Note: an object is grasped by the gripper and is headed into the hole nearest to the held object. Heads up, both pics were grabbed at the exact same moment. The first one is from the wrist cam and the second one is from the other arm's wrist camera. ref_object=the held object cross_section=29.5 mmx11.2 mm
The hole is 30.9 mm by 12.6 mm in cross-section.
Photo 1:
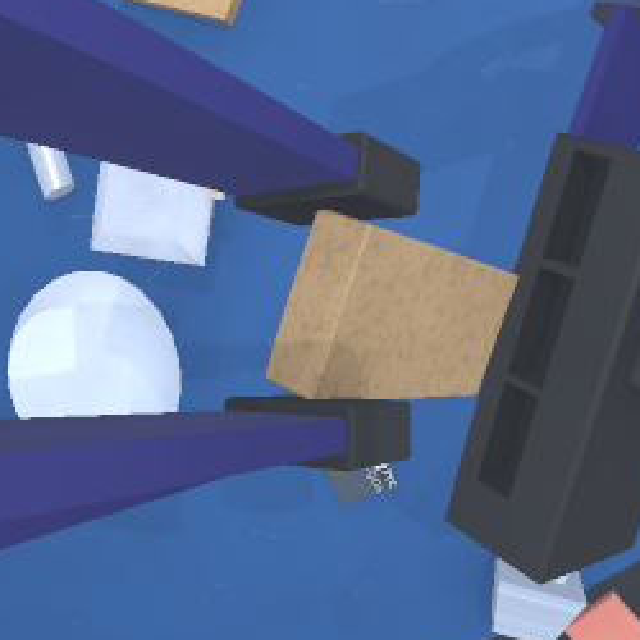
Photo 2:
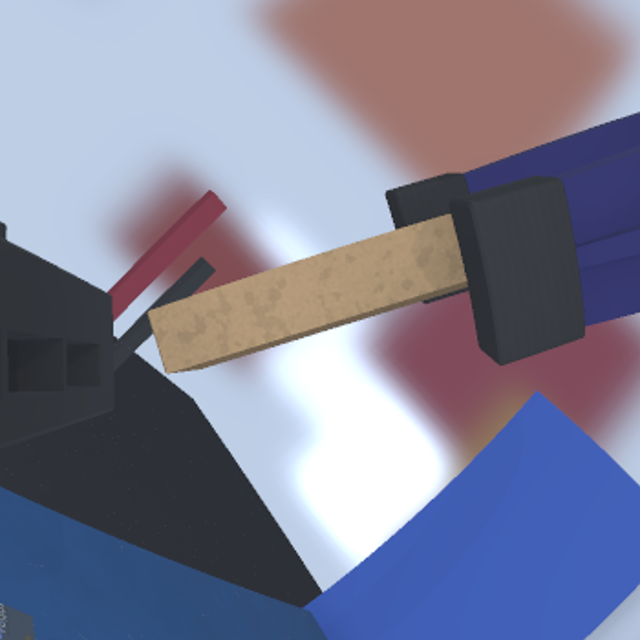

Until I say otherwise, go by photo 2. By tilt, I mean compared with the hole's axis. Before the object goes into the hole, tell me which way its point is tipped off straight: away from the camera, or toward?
Away

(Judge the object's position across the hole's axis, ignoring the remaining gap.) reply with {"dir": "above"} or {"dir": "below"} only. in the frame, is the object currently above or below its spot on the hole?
{"dir": "above"}

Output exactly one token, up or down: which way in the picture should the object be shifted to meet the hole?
down

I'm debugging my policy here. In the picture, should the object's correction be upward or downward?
Downward

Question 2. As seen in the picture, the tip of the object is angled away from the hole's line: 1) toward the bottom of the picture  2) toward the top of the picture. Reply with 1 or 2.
1

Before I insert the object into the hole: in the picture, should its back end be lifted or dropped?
Dropped

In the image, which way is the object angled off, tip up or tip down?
Tip down
